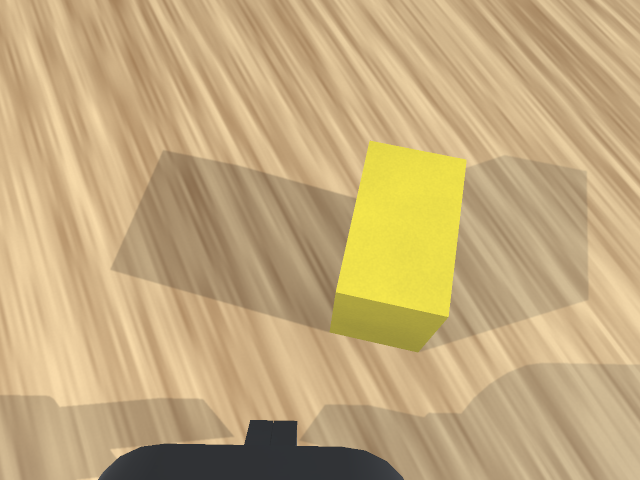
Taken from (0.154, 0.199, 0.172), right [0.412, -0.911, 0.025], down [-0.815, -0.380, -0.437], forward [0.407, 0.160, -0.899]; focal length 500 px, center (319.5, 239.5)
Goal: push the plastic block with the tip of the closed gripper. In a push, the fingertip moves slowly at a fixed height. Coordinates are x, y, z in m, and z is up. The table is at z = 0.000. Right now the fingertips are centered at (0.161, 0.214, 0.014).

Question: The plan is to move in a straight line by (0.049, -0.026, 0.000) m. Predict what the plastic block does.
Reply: It slides, and turns counterclockwise by about 15° (seen from above).

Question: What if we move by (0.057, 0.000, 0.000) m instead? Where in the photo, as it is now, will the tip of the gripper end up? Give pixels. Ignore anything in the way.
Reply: (348, 274)
